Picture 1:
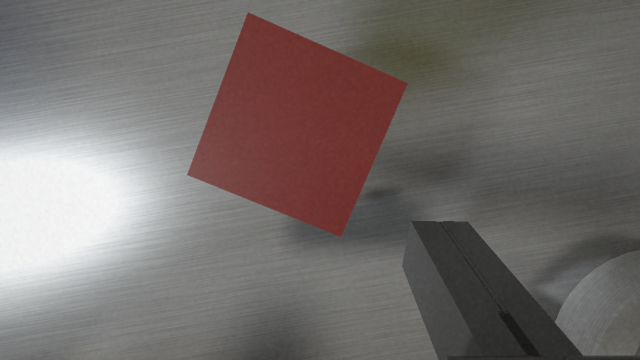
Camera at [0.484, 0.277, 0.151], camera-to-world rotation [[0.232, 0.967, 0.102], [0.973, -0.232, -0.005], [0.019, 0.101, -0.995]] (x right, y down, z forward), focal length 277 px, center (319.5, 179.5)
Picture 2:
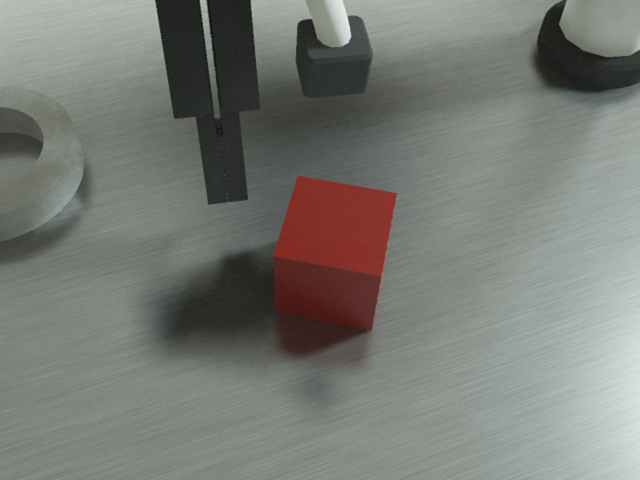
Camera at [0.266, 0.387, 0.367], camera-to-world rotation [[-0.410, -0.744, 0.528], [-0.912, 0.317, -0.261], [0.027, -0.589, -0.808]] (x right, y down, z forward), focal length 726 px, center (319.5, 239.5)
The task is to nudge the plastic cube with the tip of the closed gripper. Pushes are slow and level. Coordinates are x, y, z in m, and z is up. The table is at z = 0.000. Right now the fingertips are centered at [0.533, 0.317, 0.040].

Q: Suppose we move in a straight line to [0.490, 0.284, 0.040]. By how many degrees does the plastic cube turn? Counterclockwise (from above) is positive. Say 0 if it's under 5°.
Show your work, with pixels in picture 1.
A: The push goes from [433, 244] to [334, 164].
In picture 1, it goes mostly left.
The center of mass is at [300, 134].
The push's line passes through the center of mass.
Pushing left, through the center of mass, slides it with almost no turn.
Answer: 0

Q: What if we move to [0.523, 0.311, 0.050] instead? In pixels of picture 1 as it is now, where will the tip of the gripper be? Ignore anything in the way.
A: [425, 234]

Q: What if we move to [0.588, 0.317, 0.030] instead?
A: [447, 348]

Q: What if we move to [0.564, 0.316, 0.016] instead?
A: [424, 287]
